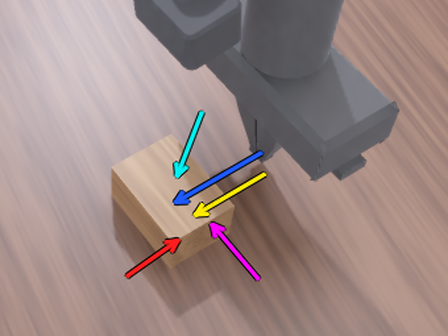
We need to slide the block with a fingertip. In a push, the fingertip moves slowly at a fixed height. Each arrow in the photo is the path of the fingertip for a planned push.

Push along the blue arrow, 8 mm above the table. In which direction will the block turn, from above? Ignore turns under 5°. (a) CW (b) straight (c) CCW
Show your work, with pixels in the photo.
The push goes from (260, 153) to (175, 202).
In the photo, it goes mostly left.
The center of mass is at (170, 200). Projected to the push's height, it's at (170, 206).
The push's line passes through the center of mass.
Pushing left, through the center of mass, slides it with almost no turn.
Answer: b
